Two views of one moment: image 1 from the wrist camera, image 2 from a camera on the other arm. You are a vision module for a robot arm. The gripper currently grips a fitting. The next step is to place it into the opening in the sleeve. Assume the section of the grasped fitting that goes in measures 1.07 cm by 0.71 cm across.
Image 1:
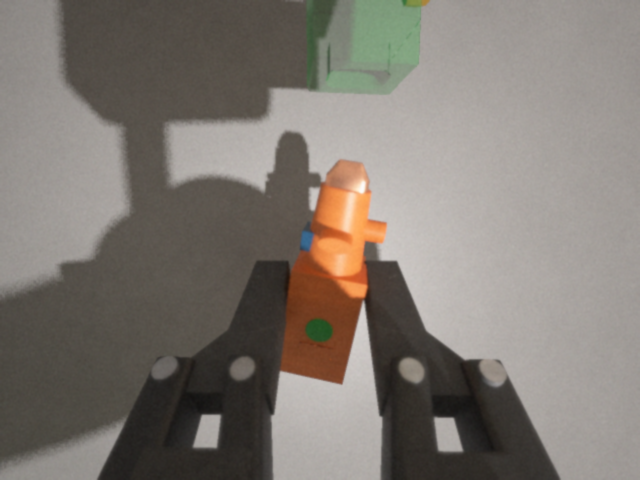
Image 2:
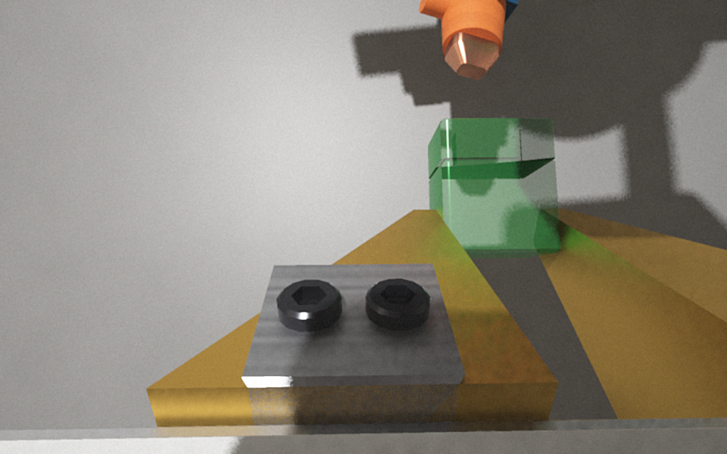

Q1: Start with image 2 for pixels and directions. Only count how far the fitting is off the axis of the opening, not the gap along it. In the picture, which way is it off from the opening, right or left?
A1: left

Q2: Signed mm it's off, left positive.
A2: 2.2 mm

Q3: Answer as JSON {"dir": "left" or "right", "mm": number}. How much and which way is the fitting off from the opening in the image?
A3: {"dir": "left", "mm": 2.2}

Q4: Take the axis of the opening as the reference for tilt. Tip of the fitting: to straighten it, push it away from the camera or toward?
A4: Away

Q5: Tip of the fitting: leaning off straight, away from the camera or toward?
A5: Toward

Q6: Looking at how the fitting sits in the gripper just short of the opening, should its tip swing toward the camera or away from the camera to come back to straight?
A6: Its tip should swing 16° away from the camera.

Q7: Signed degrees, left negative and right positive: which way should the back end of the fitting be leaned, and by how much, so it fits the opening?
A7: -3°

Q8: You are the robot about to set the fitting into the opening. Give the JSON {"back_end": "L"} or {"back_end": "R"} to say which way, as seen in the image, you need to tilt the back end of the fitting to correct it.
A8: {"back_end": "L"}

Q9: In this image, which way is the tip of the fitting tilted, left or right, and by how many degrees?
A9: Left, 3 degrees

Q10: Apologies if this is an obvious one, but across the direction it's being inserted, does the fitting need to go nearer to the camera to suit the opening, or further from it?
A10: nearer

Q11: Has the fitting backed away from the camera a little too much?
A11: Yes
